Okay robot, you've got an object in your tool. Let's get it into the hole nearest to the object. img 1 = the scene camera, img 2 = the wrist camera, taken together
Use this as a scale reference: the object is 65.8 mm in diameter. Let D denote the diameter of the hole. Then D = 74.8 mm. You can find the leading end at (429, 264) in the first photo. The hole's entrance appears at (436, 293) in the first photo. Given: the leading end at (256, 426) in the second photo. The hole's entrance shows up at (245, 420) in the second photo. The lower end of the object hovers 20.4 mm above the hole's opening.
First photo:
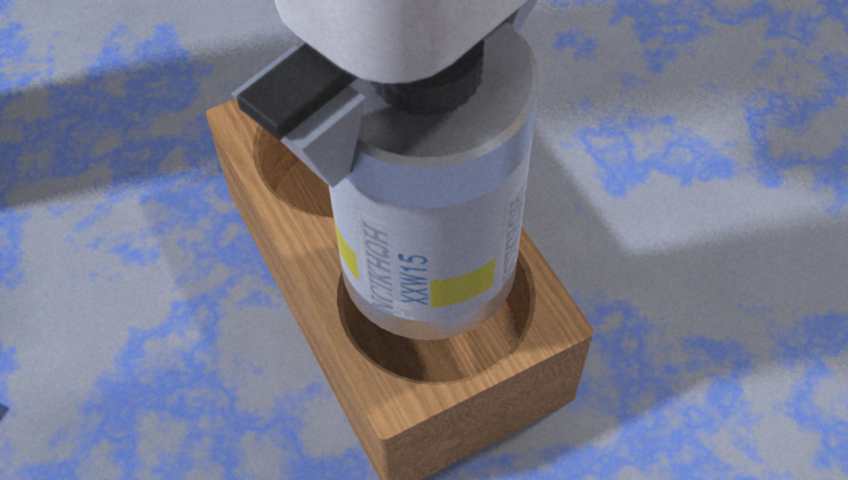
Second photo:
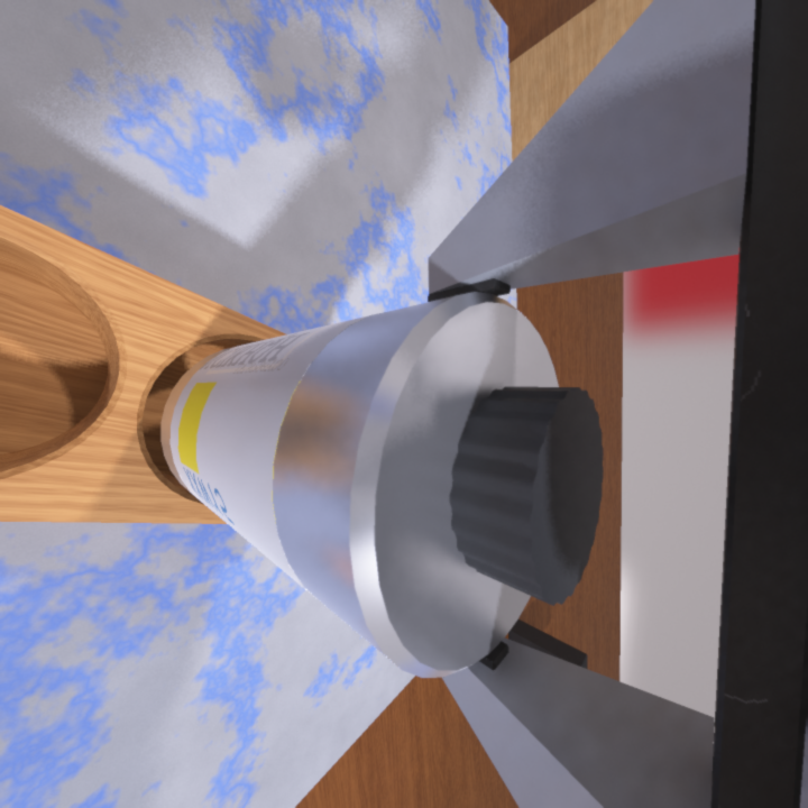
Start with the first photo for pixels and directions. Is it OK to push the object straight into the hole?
Yes. It's lined up and straight, so guide it straight in.
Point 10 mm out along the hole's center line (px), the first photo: (436, 280)
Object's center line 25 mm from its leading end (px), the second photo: (284, 432)
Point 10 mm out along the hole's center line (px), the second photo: (253, 421)
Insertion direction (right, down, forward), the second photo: [-0.72, -0.04, 0.70]
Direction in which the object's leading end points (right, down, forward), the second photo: [-0.72, -0.04, 0.70]
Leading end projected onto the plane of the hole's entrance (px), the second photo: (238, 422)
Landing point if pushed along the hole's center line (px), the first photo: (429, 290)
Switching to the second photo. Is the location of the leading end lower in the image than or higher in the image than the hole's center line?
Lower
